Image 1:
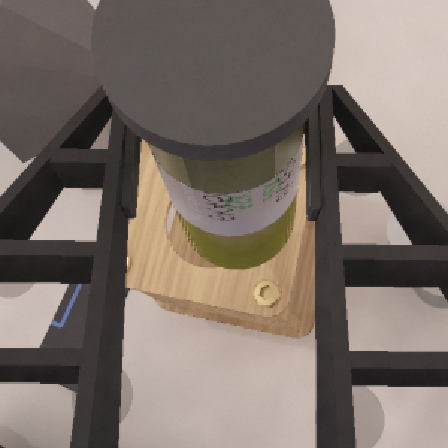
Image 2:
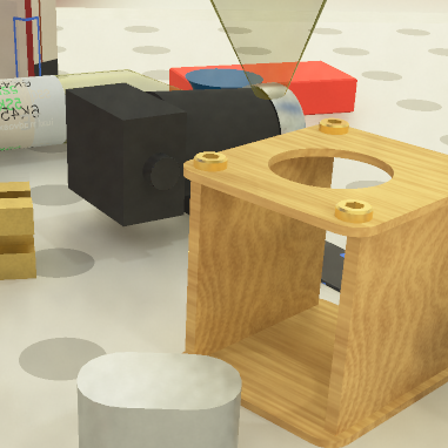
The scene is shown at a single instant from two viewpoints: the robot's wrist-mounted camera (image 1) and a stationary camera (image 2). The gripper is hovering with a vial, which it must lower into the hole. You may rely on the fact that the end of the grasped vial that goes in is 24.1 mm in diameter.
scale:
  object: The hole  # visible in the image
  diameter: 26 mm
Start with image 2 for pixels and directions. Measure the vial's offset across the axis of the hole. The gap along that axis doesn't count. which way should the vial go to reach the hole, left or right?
right
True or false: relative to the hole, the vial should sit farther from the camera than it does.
True
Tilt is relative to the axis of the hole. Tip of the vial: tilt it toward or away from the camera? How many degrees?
Toward, 10°
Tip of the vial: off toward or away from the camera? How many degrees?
Away, 10°
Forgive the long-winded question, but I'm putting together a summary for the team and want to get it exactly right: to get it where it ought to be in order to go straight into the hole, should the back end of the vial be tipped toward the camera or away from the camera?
Away
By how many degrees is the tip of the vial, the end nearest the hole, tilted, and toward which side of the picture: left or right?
4° to the right
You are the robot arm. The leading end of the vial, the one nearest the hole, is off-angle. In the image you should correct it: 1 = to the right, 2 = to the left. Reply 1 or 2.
2
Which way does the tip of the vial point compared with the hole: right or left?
Right
